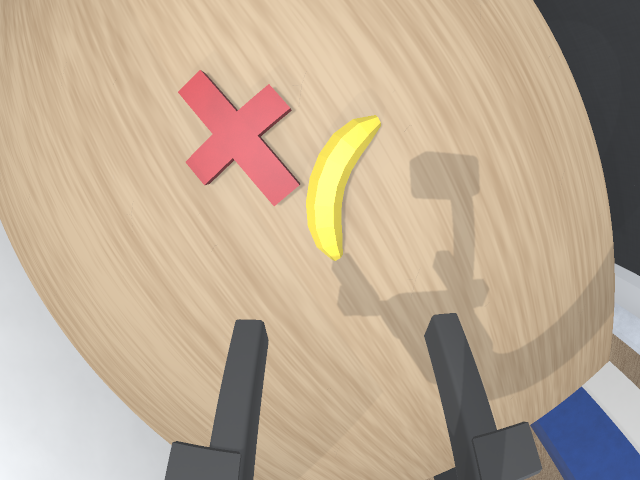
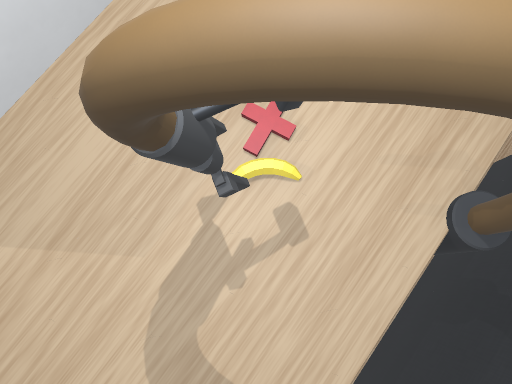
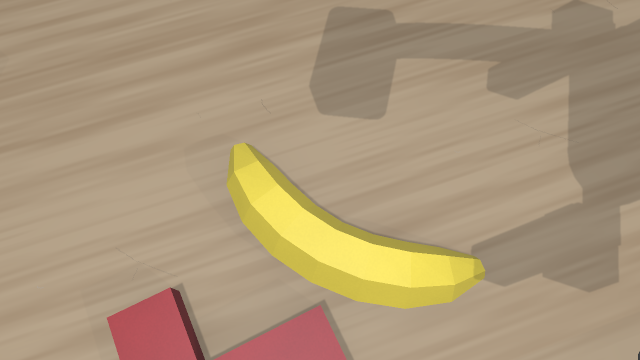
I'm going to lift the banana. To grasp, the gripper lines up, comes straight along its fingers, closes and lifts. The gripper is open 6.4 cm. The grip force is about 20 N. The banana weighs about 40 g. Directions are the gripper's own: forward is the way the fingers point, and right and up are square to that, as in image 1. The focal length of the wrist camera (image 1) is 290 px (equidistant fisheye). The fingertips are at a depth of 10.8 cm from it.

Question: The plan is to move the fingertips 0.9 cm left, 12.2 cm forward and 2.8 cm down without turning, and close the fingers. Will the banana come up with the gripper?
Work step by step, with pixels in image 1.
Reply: Open fingertips: [281, 222] and [364, 221]
Their height above the table: 0.6 cm
Way in: clear.
The fingers overlap it by 1.8 cm from their tips.
Width at the pads: 2.5 cm
Once gripped, the pads press on it head-on.
Weight: about 40 g
Center of mass: [334, 184]
The pads can hold that.
Answer: Yes

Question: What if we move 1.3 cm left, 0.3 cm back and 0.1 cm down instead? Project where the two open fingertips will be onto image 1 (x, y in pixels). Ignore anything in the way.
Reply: [233, 335] and [396, 334]

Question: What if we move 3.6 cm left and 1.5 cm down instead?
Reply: [196, 346] and [337, 351]
